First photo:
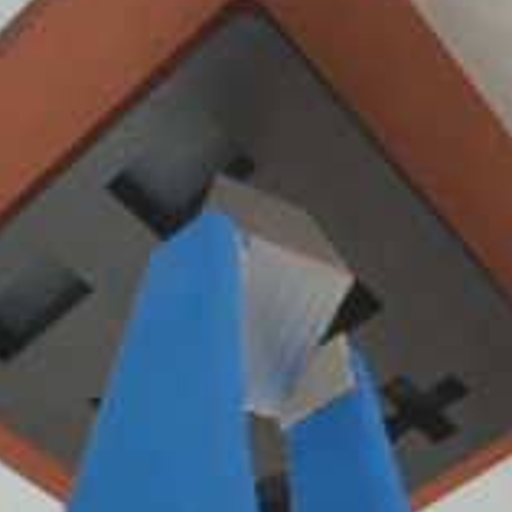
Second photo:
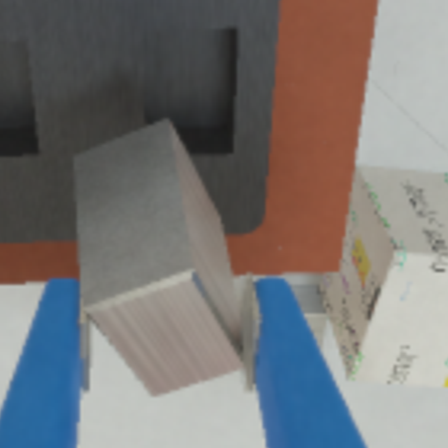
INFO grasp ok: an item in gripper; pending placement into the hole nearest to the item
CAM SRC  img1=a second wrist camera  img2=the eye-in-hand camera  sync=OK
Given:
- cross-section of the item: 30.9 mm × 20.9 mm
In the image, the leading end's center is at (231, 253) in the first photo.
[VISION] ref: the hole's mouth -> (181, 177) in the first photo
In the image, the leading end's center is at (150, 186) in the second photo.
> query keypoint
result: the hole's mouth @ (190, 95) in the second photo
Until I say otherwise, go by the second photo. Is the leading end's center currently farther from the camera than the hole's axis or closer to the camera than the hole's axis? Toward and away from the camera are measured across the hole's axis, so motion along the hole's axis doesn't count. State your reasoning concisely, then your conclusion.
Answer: The second photo: leading end at (150, 186), hole at (190, 95)
The first photo: leading end at (231, 253), hole at (181, 177)
Let g be the gap along the axis, d the offset away from the second photo's camera, and s the offset to the right in the second photo
s ≈ -11.1 mm
In the second photo it looks 17.1 mm out along the axis: 0.42 g + 0.9 d + 0.06 s = 17.1
In the first photo it looks 16.1 mm out along the axis: 0.42 g - 0.7 d - 0.58 s = 16.1
Solving: g = 31.4 mm, d = 5.1 mm
Answer: Farther

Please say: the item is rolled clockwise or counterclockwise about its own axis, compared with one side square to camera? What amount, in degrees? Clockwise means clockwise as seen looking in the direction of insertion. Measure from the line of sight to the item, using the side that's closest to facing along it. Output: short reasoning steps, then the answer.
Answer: Across its leading end, its midline runs from (110, 201) to (191, 170)
Square to the camera, that would run from (106, 192) to (194, 180)
So it's rolled about 17° counterclockwise
Answer: 17° counterclockwise

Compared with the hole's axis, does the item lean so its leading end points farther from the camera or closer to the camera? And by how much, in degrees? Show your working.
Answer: If it were straight, the item would be seen about 31° from end-on
It's seen about 42° from end-on
Its rear end leans 42 - 31 = 11° farther from the camera, so its leading end points closer to the camera
Answer: 11° closer

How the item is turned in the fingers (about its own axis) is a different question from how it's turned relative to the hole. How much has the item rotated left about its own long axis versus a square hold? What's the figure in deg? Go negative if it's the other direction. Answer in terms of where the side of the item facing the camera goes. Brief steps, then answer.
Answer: Across its leading end, its midline runs from (110, 201) to (191, 170)
Square in the fingers, that would run from (105, 188) to (194, 184)
So it's rolled about 24° left
Answer: 24

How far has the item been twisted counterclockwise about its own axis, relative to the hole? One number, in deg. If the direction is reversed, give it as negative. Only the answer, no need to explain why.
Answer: 23

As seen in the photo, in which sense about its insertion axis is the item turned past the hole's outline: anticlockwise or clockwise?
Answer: anticlockwise

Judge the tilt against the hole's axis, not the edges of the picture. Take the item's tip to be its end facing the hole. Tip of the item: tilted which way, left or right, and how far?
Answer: 2° to the left

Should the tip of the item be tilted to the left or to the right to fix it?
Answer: The tip should be tilted to the right.
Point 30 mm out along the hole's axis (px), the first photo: (179, 234)
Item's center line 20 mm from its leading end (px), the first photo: (245, 286)
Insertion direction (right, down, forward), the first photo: [-0.05, -0.56, 0.83]
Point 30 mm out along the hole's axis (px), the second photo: (199, 156)
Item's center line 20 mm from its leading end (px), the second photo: (159, 253)
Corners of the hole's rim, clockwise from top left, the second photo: (142, 30), (238, 27), (233, 154), (145, 157)
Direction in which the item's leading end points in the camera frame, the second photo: [-0.10, -0.77, 0.63]
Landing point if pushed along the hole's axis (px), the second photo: (146, 119)
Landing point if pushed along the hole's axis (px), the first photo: (227, 191)
